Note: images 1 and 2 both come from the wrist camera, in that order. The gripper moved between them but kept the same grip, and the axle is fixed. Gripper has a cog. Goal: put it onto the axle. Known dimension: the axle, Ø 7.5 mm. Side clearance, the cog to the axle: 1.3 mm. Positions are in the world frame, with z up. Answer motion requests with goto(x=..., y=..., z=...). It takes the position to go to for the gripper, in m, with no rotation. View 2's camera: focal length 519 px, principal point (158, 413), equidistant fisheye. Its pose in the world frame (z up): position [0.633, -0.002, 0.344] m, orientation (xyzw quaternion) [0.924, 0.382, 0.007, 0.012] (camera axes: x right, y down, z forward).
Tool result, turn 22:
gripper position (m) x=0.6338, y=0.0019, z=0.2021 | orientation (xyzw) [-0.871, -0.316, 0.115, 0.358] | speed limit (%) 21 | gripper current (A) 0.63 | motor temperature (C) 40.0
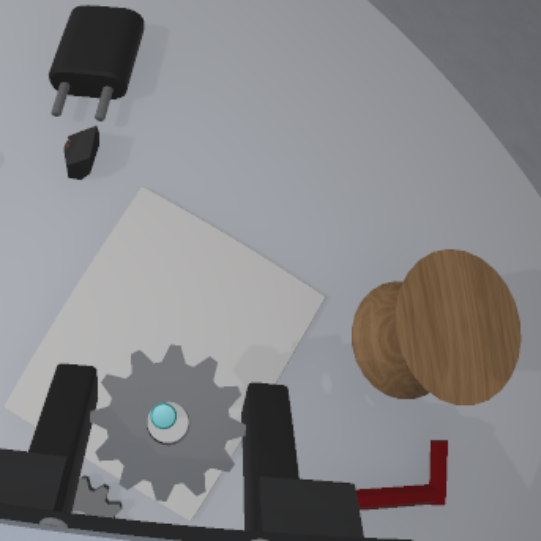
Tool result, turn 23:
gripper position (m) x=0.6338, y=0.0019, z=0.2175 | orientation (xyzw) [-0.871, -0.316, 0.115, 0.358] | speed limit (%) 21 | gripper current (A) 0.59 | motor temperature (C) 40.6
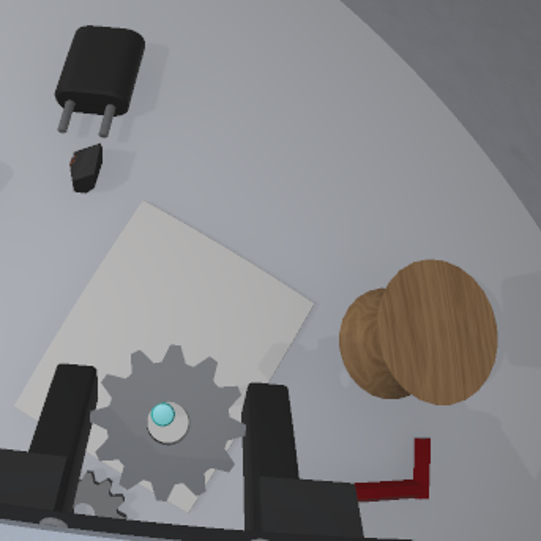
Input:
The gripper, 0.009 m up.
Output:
goto(x=0.6338, y=0.0019, z=0.2265)
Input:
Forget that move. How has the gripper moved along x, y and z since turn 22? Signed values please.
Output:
x=0.0000, y=0.0000, z=0.0154
